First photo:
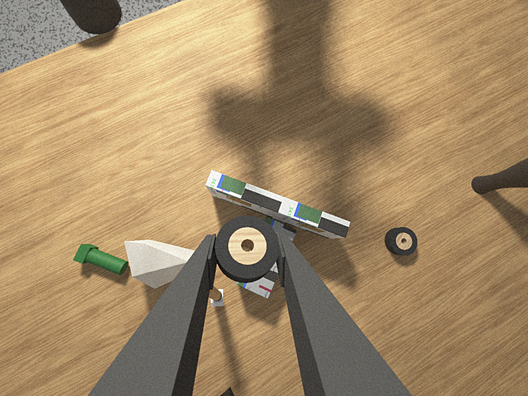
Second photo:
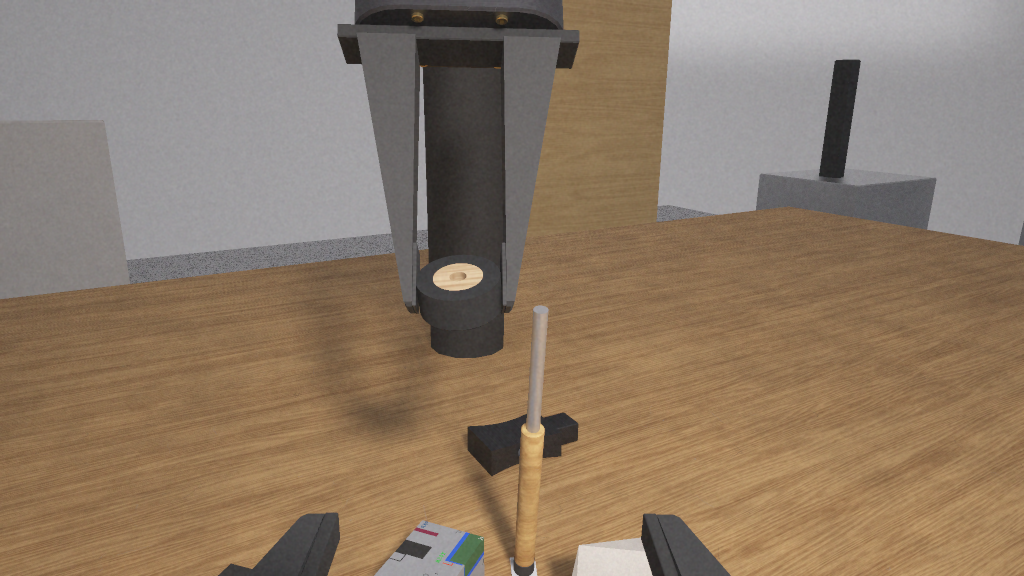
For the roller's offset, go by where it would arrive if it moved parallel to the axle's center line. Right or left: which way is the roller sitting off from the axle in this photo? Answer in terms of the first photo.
right
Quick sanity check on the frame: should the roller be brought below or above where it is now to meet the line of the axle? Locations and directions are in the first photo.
Below
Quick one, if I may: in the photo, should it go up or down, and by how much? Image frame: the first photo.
Down, 10.6 mm
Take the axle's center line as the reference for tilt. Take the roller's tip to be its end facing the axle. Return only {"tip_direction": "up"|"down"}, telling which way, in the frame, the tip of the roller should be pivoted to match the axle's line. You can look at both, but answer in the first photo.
{"tip_direction": "up"}
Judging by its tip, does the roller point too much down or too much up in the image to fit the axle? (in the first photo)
down
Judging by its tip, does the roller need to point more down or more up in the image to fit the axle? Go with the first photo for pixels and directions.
up
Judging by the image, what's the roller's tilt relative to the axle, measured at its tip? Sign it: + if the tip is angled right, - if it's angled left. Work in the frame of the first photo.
-4.8°
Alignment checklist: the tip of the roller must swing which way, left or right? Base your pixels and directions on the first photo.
right
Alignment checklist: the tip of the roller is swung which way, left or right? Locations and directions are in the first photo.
left
